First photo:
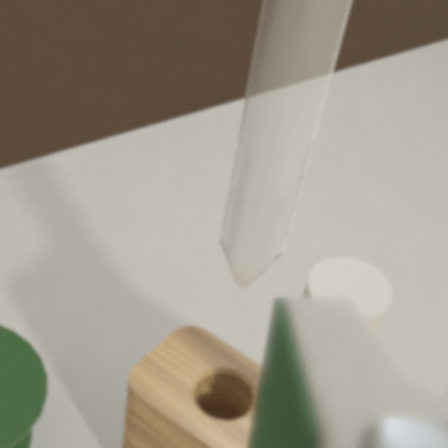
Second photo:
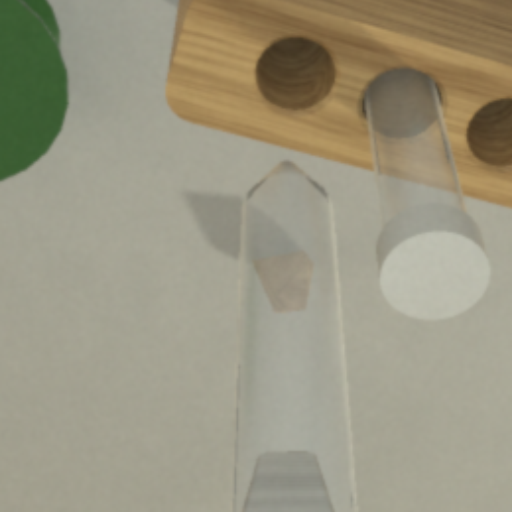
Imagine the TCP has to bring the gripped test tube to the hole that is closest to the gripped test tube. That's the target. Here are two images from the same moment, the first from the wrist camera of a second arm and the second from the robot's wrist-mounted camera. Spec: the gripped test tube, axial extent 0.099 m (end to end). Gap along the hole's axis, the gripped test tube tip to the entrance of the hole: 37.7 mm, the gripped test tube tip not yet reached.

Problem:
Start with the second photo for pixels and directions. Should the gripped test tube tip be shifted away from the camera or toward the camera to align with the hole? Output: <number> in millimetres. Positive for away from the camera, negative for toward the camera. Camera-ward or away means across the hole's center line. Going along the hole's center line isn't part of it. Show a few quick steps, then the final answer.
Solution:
The second photo: leading end at (286, 169), hole at (295, 76)
The first photo: leading end at (243, 282), hole at (224, 393)
Let g be the gap along the axis, d the offset away from the second photo's camera, and s the offset to the right in the second photo
s ≈ -2.1 mm
In the second photo it looks 14.9 mm out along the axis: 0.46 g + 0.89 d + 0.01 s = 14.9
In the first photo it looks 25.4 mm out along the axis: 0.62 g - 0.78 d - 0.1 s = 25.4
Solving: g = 37.4 mm, d = -2.6 mm
So: 2.6
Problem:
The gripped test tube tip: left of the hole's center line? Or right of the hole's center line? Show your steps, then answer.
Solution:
Leading end at (286, 169), hole at (295, 76)
Gap along the axis ≈ 37.7 mm
Pushed straight in, it lands at (284, 65)
Its miss has a component of 11.0 px left
Scale that way ≈ 5.3 px/mm
Offset = 11.0 / 5.3 = 2.1 mm
So: Left
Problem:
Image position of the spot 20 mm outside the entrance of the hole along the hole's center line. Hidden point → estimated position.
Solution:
(297, 128)
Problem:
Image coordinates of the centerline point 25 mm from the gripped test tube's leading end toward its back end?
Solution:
(288, 260)
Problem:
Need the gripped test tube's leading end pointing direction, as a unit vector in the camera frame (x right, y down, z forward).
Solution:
[-0.01, -0.56, 0.83]
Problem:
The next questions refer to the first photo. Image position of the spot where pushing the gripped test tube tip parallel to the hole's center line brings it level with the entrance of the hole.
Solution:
(219, 384)
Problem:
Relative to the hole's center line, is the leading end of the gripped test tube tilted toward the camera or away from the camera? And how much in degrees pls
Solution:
0°
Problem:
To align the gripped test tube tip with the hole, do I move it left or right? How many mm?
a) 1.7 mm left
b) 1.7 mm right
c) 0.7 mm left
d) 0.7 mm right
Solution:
b
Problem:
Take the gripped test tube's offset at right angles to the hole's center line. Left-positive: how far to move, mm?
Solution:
-1.7 mm
